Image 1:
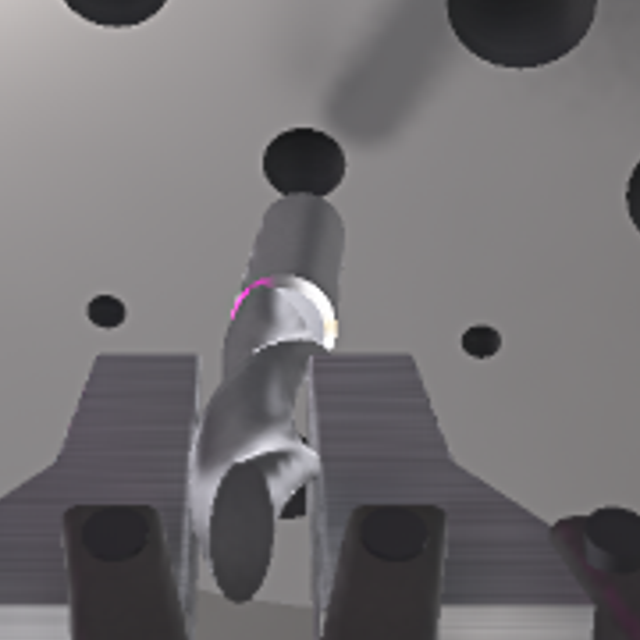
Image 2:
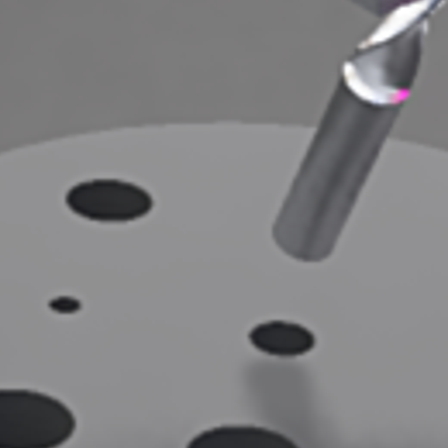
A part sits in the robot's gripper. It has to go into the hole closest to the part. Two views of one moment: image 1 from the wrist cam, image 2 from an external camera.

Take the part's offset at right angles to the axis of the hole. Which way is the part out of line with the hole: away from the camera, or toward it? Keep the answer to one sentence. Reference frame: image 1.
It is out of line toward the camera.
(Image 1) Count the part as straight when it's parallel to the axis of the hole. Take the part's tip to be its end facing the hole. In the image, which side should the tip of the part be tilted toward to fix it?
Left
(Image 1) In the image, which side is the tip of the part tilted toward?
Right
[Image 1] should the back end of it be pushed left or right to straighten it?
right
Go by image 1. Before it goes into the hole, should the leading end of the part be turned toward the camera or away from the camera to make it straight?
toward
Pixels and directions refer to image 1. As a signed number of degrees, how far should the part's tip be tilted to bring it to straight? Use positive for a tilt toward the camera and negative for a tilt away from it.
+19.6°
